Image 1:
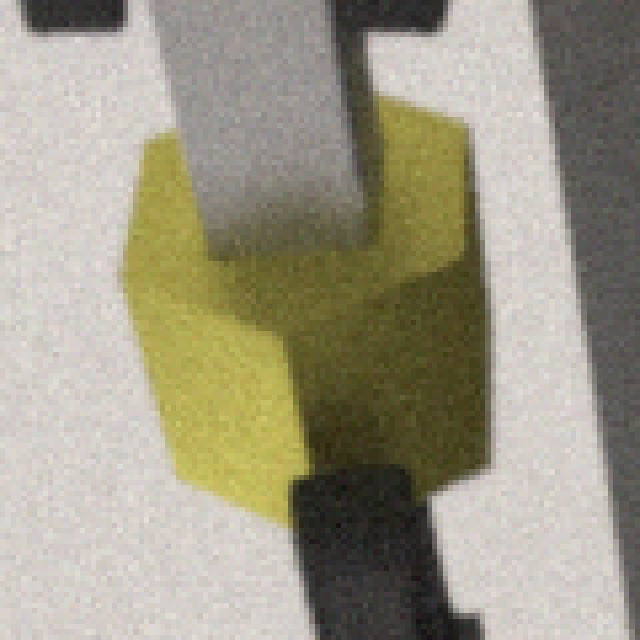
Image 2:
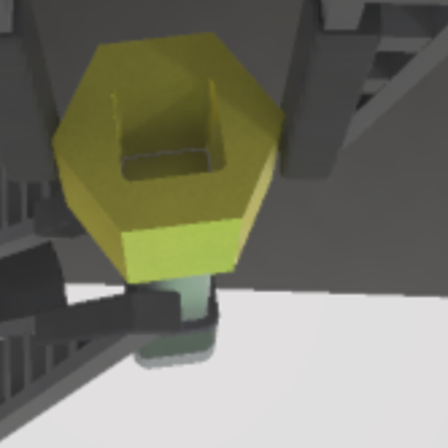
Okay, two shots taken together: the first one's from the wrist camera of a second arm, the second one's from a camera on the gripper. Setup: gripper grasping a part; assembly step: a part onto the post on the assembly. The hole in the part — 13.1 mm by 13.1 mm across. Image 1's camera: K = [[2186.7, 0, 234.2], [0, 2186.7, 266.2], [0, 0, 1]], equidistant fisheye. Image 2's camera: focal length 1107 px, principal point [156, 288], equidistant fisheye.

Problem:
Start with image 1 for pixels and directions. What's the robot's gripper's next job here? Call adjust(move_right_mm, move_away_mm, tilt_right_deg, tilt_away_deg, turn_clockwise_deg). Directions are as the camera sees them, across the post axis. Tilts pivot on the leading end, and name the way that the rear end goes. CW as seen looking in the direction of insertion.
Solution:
adjust(0.0, 0.0, 0, 0, 0)
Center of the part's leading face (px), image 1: [297, 195]
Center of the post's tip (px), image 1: [296, 194]
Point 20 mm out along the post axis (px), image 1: [331, 370]
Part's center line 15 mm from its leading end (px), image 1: [323, 330]
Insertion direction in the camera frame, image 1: [-0.16, -0.70, -0.70]
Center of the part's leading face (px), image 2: [169, 193]
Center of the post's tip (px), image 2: [169, 193]
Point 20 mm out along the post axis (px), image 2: [168, 141]
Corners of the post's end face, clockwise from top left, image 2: [121, 159], [206, 149], [218, 229], [131, 239]
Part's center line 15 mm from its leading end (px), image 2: [169, 155]
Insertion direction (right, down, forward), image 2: [0.01, 0.26, 0.97]
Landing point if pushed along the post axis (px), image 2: [169, 193]
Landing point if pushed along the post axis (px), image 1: [296, 194]
